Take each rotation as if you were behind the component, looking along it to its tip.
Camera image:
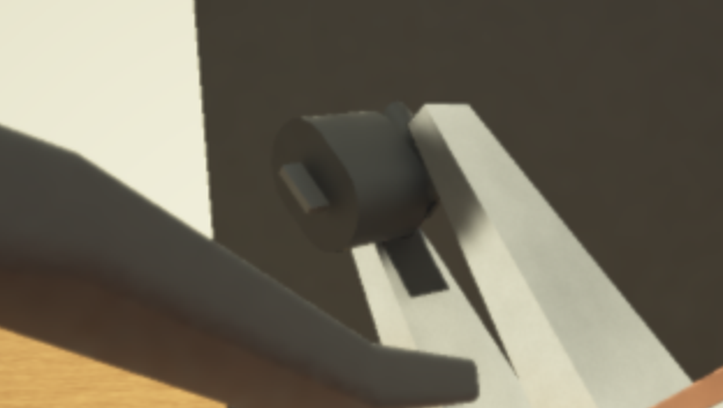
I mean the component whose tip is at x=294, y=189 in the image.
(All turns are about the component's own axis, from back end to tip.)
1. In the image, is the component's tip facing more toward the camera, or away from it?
toward
